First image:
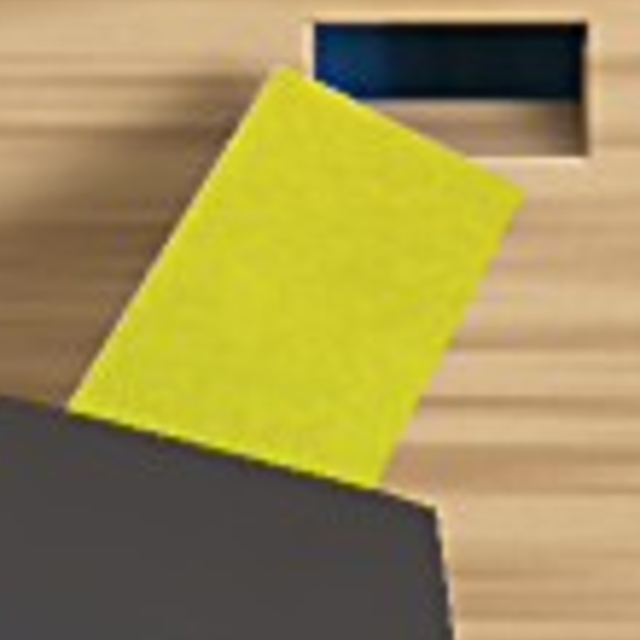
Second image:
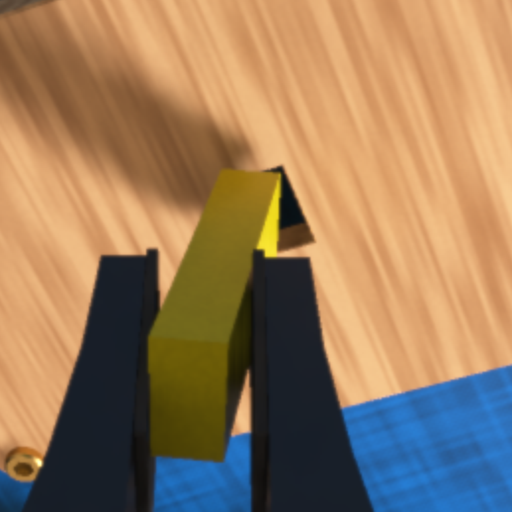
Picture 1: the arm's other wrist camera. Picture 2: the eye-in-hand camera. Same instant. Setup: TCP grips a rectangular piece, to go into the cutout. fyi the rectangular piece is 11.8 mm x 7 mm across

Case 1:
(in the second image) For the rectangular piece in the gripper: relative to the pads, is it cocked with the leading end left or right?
Right

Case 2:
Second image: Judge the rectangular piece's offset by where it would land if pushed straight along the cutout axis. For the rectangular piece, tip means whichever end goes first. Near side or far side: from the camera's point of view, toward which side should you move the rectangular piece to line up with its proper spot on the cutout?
Far side

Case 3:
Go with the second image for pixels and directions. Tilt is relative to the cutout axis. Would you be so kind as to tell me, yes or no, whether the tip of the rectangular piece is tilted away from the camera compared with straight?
Yes

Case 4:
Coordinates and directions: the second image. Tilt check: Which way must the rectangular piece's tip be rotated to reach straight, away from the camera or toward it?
The tip must be rotated 16° toward the camera.

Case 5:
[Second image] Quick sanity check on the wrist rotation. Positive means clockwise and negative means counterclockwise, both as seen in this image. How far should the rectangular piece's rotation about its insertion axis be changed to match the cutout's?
-21°

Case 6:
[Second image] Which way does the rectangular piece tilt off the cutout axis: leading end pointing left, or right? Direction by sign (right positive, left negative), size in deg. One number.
6
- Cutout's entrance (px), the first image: (446, 93)
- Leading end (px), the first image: (374, 180)
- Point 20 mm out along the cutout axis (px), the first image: (439, 383)
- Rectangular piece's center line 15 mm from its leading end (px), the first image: (256, 392)
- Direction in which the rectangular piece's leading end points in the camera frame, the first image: [0.35, -0.57, 0.74]
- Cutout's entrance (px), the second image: (270, 212)
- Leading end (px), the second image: (249, 217)
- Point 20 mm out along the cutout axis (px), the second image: (270, 317)
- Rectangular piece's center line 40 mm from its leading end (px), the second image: (199, 363)
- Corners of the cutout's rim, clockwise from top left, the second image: (225, 182), (282, 165), (314, 241), (259, 257)
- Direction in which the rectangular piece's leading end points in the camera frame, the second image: [0.13, -0.30, 0.95]
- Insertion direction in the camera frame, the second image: [0.03, -0.55, 0.83]
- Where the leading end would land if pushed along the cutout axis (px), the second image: (249, 196)
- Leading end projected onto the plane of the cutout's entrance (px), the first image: (377, 123)

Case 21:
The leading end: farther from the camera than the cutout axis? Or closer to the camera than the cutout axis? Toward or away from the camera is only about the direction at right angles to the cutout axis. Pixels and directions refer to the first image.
Farther

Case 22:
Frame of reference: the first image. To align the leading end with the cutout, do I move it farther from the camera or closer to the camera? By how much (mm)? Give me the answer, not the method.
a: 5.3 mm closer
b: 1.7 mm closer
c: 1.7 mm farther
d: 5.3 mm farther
b

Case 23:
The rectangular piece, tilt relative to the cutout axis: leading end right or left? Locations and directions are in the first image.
Right

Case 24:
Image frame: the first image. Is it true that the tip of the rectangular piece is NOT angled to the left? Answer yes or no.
yes
